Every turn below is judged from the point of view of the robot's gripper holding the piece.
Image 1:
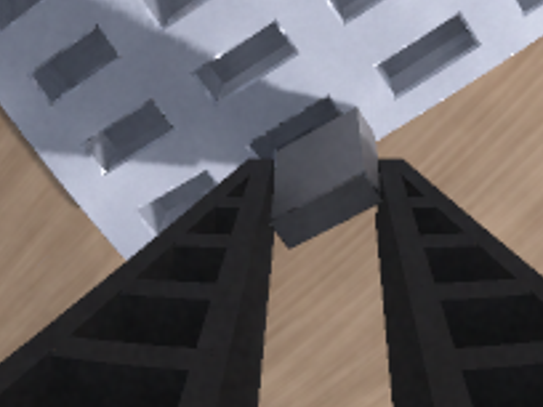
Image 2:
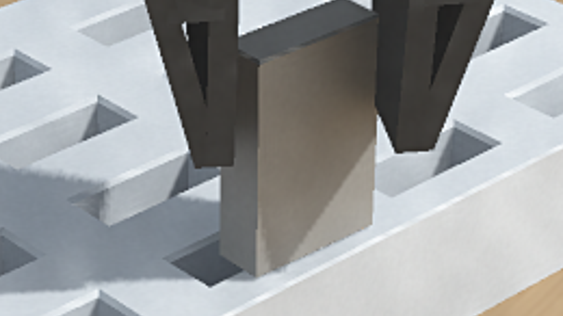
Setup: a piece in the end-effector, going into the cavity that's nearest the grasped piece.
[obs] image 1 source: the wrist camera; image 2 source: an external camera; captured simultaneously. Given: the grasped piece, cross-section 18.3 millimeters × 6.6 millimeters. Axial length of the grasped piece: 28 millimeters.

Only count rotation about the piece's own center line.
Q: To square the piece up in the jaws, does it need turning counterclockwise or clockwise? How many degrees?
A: 31 degrees clockwise
